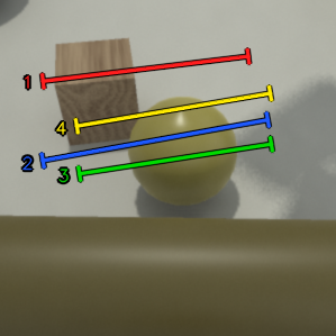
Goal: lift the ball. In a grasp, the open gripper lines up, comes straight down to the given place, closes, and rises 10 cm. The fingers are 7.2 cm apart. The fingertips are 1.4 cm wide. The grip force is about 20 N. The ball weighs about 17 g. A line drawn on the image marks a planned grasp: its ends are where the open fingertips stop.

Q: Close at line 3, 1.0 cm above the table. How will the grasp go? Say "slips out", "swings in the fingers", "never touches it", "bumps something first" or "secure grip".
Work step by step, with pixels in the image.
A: Open fingertips: [79, 173] and [271, 144]
Way in: clear.
The fingers overlap it by 2.8 cm from their tips.
Width at the pads: 3.7 cm
Once gripped, the pads press on it head-on.
Weight: about 17 g
Center of mass: [183, 151], 0.6 cm horizontally from the middle of where it's gripped
The pads can hold that.
Answer: secure grip
